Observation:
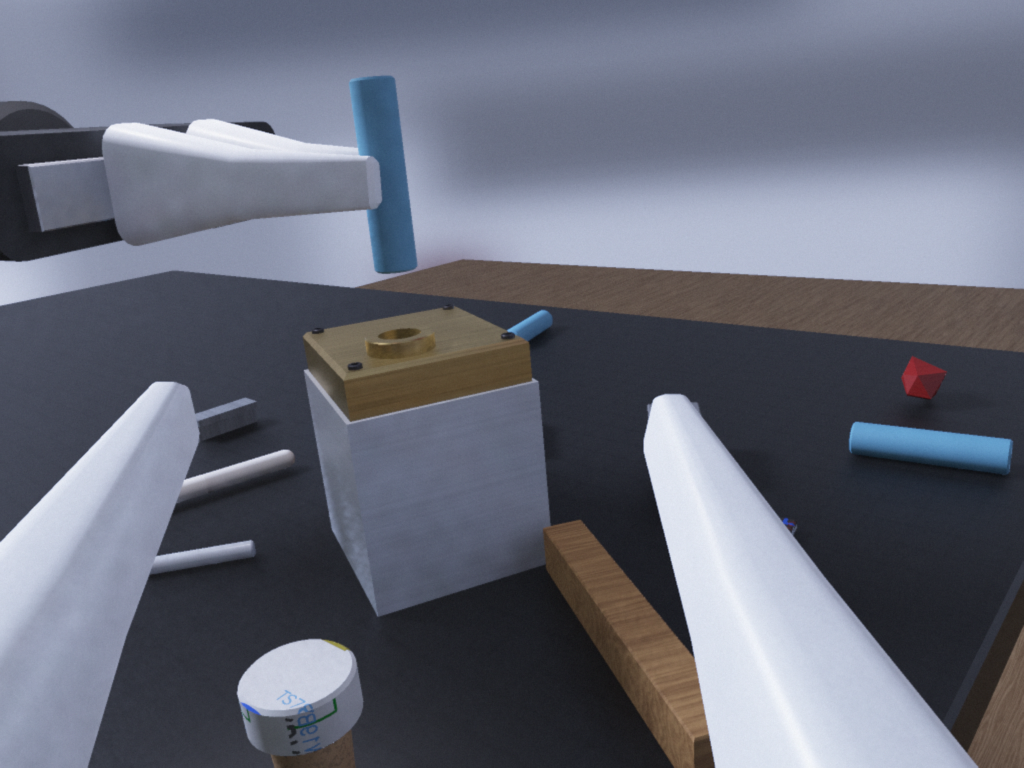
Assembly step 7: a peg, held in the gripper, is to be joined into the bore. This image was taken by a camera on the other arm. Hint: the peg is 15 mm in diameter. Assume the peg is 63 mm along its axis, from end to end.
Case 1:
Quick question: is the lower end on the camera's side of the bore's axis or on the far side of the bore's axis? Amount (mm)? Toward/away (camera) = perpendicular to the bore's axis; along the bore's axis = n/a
Far side, 4.8 mm

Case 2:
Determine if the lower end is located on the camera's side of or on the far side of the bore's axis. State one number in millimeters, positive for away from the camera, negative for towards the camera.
+4.8

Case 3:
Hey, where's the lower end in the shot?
(396, 270)

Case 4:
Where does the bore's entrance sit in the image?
(399, 333)

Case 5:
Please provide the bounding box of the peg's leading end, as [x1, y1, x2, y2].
[377, 266, 415, 273]

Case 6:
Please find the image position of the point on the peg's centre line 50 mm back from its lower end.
(377, 119)

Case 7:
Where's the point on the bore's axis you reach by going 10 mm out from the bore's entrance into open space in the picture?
(395, 305)

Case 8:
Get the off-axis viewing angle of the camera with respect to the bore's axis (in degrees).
77°

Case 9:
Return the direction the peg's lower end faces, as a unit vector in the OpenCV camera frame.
[0.09, 0.95, 0.30]

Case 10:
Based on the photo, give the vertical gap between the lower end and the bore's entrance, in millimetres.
21.4 mm

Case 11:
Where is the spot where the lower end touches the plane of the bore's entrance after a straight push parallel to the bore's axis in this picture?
(404, 330)

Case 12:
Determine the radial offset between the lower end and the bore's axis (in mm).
5.2 mm
